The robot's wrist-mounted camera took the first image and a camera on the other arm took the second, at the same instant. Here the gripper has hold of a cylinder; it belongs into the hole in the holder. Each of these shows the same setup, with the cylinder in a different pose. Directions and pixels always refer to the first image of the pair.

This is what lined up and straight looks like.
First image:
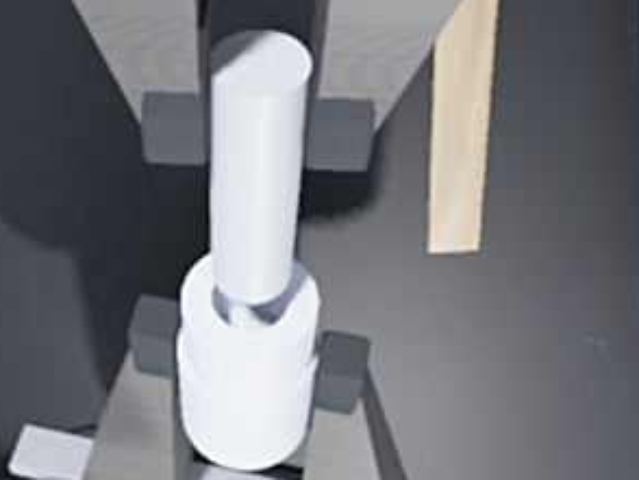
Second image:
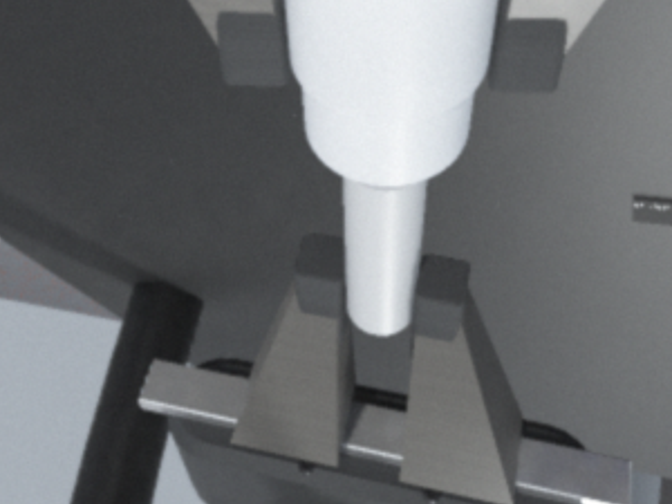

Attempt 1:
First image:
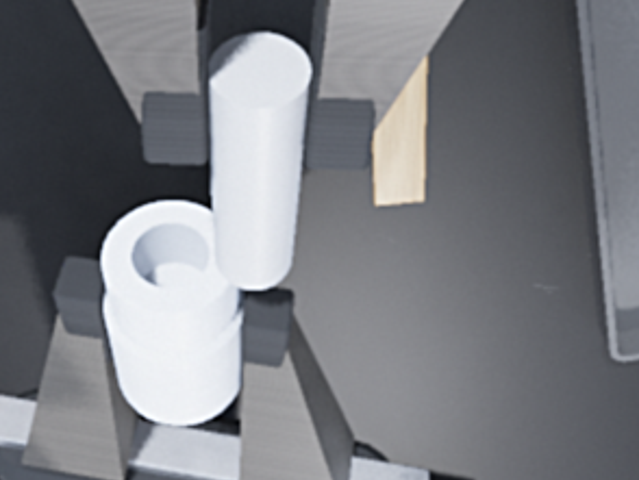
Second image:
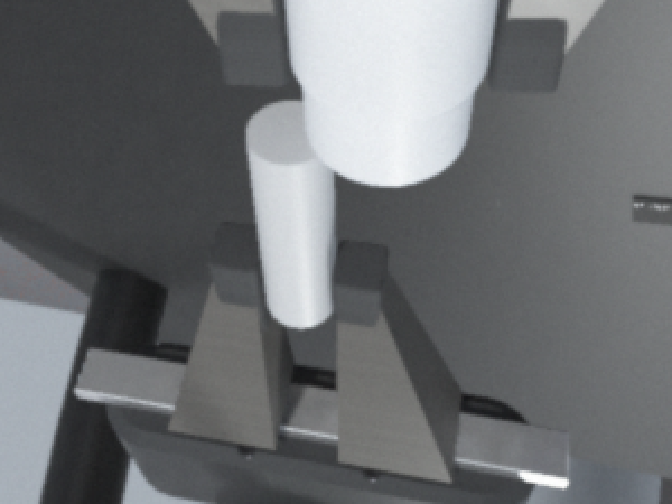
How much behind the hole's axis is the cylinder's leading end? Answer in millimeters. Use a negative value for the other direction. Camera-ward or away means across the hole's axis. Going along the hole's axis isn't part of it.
-3.3

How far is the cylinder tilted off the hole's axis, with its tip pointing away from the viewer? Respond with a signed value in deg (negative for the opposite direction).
3

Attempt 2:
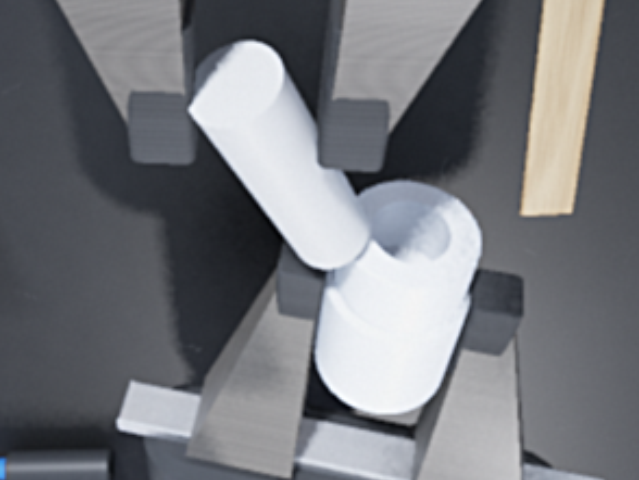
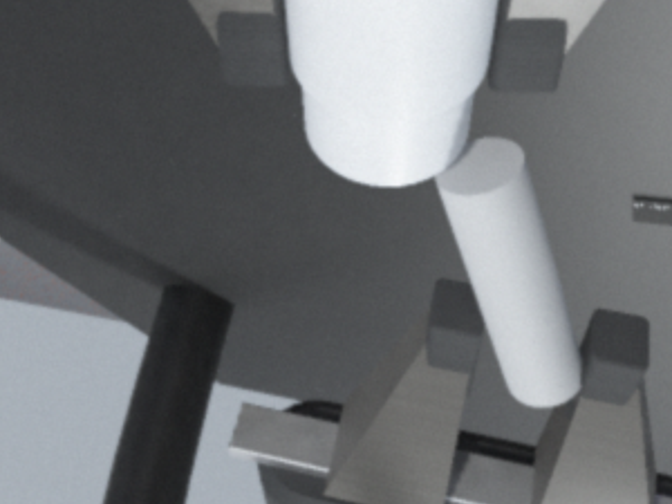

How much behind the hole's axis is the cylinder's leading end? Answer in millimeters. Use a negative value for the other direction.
-6.7

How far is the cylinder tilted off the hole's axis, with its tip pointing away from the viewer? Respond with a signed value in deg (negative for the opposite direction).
17

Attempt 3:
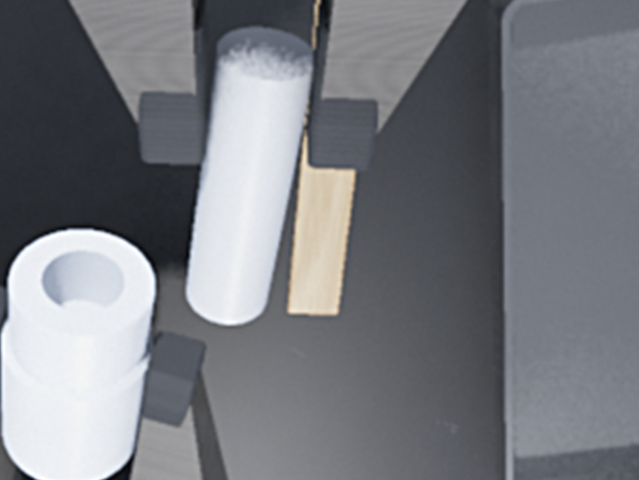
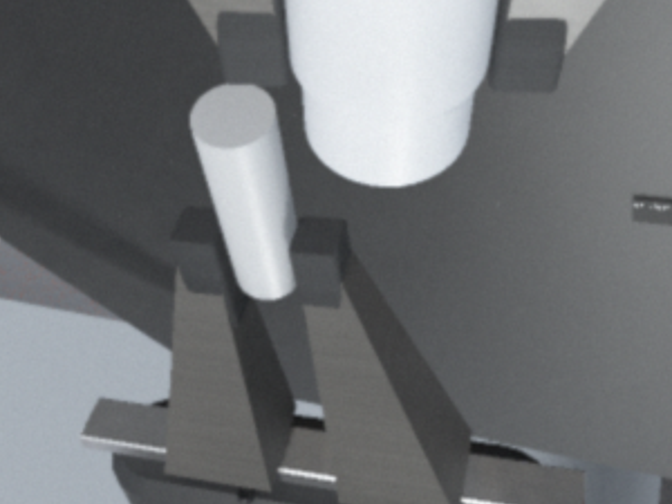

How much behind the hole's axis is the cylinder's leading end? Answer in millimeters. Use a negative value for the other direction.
-0.8

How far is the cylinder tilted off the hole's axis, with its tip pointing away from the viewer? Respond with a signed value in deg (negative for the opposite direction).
-1

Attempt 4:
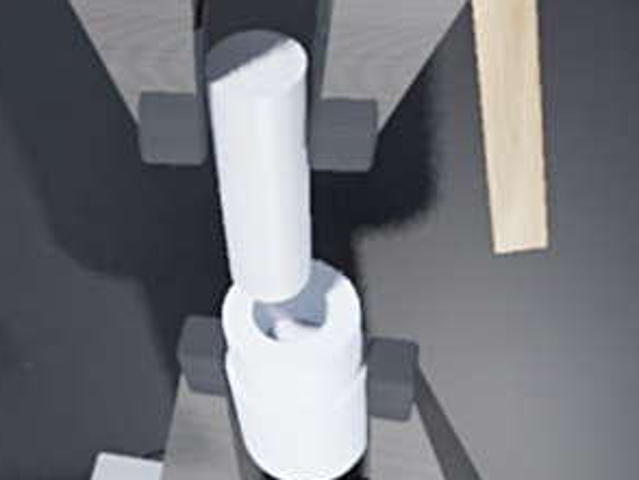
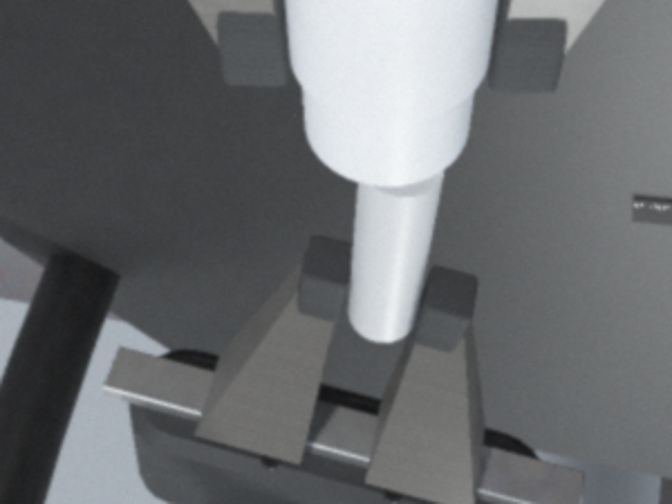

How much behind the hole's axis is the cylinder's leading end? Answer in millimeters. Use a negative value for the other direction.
1.5

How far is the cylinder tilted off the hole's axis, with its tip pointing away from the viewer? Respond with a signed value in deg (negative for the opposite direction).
2

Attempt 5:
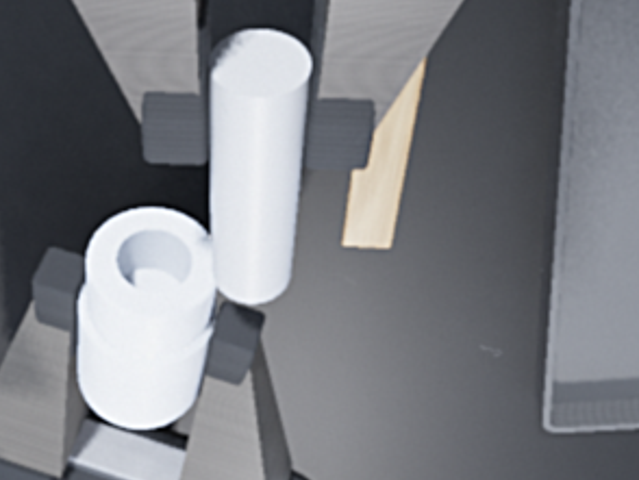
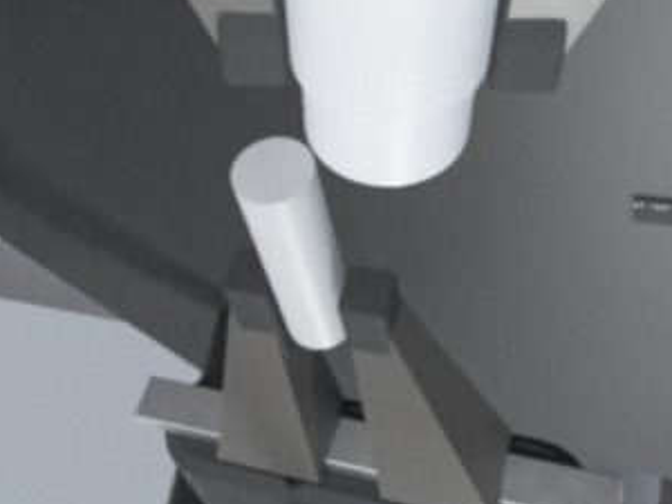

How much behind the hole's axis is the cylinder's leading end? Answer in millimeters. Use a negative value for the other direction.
-5.3

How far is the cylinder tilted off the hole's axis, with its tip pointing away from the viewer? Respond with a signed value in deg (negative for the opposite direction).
0
